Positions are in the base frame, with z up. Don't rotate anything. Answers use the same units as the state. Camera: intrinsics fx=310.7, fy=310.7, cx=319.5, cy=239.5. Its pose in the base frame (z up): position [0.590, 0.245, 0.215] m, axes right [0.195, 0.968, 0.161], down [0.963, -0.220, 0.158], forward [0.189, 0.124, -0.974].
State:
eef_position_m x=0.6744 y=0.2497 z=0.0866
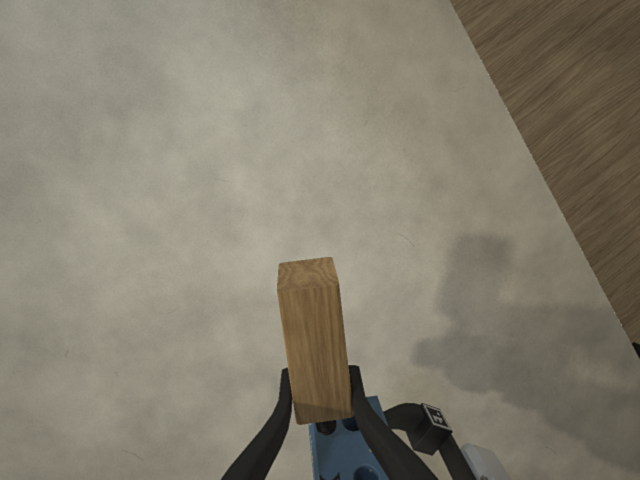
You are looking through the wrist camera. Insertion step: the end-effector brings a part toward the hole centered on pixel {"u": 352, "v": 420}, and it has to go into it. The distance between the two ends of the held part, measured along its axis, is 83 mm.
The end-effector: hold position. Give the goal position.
x=0.6744 y=0.2497 z=0.0866
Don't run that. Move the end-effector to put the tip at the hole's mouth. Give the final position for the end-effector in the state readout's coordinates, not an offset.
x=0.6811 y=0.2631 z=0.0808
